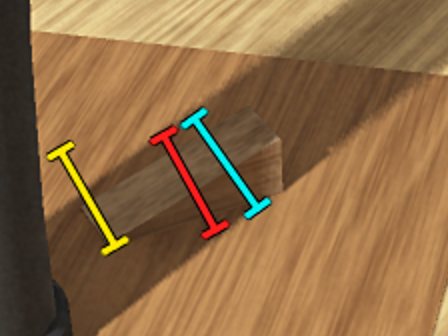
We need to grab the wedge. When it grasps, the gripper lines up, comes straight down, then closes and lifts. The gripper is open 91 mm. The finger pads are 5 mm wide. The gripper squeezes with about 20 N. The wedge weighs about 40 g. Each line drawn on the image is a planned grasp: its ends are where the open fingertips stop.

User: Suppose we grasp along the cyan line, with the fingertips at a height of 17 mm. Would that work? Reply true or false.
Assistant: true
